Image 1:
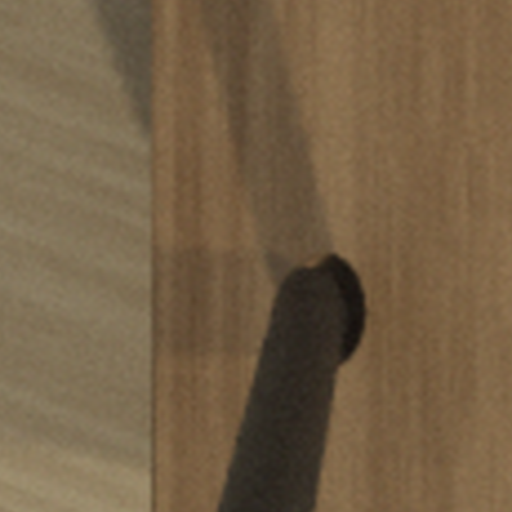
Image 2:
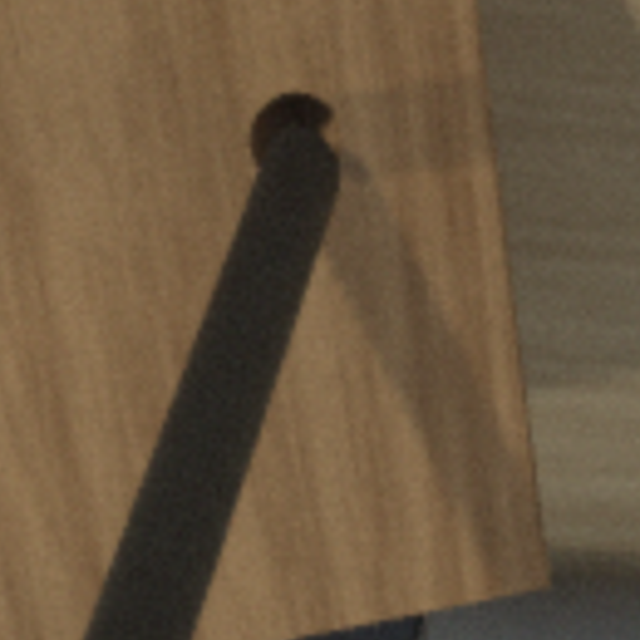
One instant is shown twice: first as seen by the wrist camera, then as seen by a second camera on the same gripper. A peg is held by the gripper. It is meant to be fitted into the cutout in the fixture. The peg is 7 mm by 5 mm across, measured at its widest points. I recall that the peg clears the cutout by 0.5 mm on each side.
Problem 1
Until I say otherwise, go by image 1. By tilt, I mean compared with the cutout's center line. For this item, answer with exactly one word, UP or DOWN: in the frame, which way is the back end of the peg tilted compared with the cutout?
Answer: DOWN
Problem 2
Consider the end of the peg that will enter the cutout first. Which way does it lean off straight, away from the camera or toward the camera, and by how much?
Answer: Away from the camera, 12°
